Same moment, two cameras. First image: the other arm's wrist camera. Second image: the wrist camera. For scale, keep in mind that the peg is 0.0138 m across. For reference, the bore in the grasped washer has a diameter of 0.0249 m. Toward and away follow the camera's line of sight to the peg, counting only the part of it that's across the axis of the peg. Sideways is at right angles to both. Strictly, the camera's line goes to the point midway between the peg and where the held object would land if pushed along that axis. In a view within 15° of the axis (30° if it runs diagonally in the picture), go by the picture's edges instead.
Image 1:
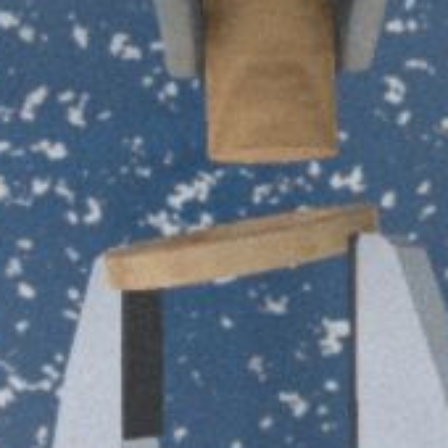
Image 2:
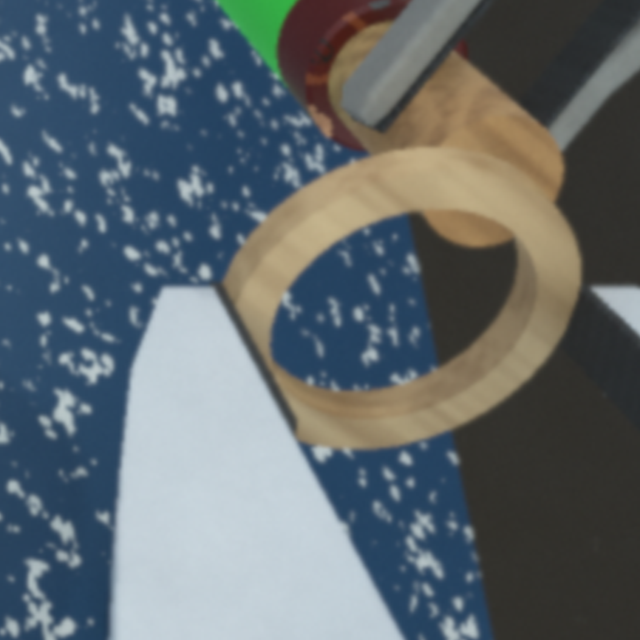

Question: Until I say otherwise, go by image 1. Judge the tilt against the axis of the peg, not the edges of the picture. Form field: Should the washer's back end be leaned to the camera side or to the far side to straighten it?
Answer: The back end should be leaned 6° to the camera side.

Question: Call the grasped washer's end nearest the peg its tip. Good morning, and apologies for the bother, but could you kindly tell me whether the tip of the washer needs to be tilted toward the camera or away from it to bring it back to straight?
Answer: Away

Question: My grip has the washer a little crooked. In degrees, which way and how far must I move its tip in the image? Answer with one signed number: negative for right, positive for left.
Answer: -8°

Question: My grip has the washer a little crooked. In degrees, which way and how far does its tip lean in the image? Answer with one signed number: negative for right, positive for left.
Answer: 8°

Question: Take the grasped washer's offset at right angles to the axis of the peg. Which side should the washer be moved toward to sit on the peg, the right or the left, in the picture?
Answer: right

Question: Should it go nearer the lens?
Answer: Yes

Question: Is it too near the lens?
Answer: No
